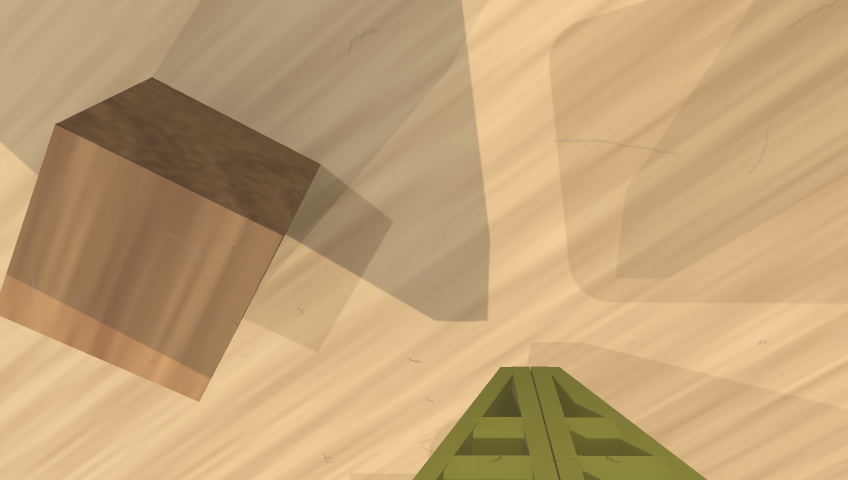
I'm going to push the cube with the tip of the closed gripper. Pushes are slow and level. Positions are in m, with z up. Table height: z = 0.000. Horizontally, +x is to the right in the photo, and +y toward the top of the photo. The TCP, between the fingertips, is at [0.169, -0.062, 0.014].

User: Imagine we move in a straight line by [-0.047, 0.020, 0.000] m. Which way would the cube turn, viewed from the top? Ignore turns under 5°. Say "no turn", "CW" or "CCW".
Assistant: CW

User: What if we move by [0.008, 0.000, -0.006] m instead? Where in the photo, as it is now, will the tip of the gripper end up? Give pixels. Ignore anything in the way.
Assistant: [582, 384]

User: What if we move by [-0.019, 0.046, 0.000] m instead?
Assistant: [372, 53]

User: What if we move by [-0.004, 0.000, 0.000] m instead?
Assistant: [499, 407]
